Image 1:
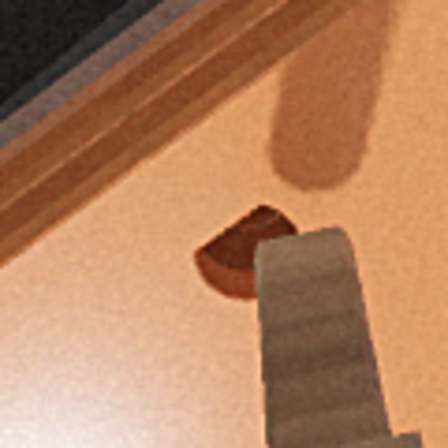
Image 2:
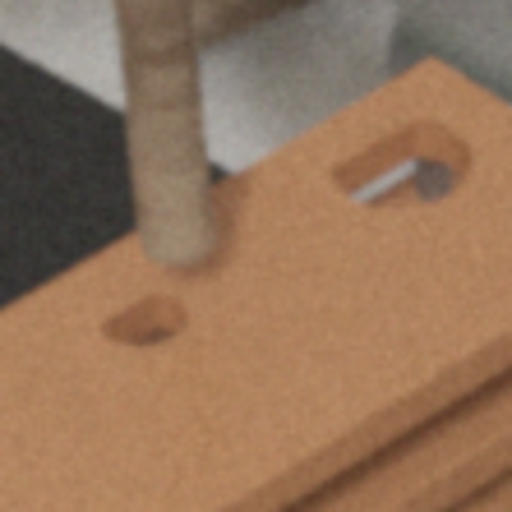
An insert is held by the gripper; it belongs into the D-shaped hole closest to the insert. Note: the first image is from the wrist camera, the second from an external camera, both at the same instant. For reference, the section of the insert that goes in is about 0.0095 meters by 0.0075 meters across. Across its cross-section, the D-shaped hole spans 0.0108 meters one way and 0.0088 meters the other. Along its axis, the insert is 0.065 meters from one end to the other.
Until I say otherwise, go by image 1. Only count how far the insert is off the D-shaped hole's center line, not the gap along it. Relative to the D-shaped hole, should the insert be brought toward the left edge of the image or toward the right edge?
It should be brought toward the left edge.
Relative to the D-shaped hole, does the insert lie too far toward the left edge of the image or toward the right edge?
It lies too far toward the right edge.
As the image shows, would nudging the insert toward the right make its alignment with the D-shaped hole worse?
Yes
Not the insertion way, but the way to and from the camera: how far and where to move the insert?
3.2 mm farther from the camera
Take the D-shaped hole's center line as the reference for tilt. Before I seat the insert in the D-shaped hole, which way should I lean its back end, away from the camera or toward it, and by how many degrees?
Away from the camera, by 3 degrees.
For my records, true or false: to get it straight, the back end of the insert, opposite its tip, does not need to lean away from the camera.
False
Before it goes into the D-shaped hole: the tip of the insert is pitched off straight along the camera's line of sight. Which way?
Away from the lens
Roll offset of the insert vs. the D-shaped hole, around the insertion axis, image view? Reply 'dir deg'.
cw 26
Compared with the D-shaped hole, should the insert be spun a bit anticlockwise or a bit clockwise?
anticlockwise
